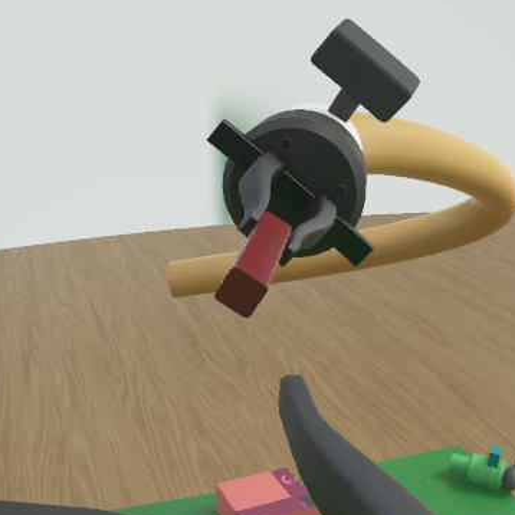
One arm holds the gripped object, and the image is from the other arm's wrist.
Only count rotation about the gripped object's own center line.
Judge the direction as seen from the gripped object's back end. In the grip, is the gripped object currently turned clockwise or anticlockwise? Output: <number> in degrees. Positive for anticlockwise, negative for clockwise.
-8
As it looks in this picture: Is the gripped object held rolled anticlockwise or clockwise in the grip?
Anticlockwise
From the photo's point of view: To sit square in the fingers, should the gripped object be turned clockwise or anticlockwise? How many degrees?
8° clockwise
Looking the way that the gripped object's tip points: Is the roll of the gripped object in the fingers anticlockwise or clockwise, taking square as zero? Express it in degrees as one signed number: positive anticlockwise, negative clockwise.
-8
